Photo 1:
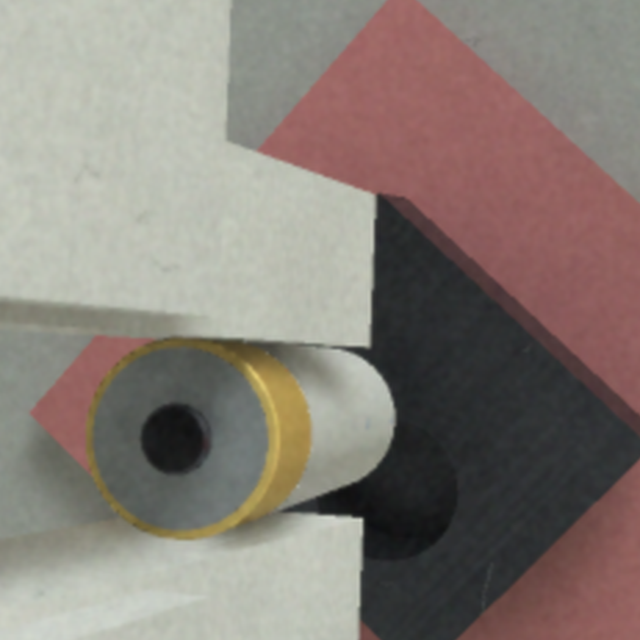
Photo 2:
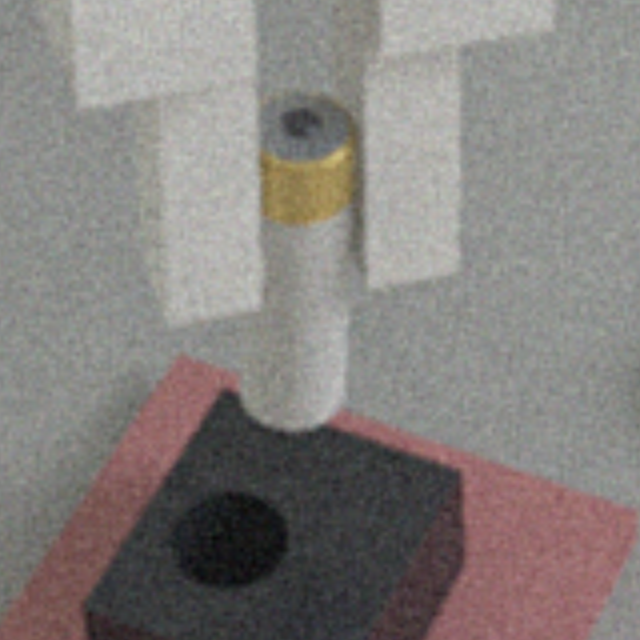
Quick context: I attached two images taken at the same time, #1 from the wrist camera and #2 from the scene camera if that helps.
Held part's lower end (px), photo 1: [326, 417]
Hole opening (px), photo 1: [385, 490]
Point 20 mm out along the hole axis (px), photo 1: [354, 520]
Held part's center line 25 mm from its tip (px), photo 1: [266, 426]
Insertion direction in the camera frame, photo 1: [0.24, -0.09, 0.96]
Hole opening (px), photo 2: [229, 540]
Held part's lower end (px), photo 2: [292, 392]
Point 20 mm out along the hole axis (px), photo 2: [219, 447]
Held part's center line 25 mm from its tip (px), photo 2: [296, 263]
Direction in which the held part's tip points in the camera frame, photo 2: [-0.03, 0.80, 0.60]
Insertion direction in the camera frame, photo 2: [0.05, 0.78, 0.62]
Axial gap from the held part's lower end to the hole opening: 25 mm
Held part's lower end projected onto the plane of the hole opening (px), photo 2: [302, 507]
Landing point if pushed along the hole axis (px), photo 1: [368, 394]
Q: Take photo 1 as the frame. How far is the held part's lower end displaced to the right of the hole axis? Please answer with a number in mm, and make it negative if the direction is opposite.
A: -2
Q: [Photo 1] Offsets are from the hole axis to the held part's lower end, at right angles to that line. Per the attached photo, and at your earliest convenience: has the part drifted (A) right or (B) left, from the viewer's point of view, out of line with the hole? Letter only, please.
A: B
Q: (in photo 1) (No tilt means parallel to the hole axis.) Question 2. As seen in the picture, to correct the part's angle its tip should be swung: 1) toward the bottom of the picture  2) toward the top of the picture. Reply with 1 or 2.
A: 2
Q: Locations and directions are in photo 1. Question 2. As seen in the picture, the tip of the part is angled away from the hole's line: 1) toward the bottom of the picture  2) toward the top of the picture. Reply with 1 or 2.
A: 1
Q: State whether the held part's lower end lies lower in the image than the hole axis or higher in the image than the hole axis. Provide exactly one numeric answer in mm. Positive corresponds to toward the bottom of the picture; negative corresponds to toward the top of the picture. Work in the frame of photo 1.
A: -11
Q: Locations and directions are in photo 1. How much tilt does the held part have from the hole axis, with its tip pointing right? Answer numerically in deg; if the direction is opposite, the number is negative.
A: 0.1
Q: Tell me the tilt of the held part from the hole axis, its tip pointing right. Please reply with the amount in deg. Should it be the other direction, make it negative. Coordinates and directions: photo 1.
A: 0.1
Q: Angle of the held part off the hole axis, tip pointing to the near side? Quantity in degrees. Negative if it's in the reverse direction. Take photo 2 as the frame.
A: 1.1
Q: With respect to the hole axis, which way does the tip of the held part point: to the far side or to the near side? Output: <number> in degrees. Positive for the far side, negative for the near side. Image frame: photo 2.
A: -1.1
